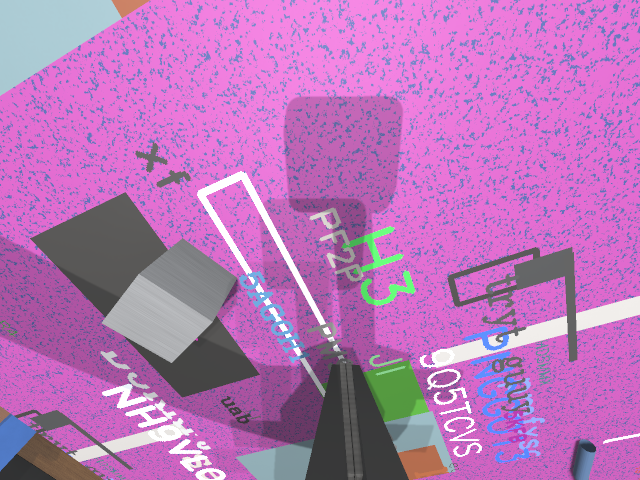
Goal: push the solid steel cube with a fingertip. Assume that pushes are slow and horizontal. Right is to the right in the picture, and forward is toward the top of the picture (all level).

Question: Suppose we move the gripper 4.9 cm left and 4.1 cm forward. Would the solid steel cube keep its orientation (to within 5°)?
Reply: No

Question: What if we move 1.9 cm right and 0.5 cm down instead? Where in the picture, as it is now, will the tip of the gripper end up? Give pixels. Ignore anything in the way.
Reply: (389, 366)
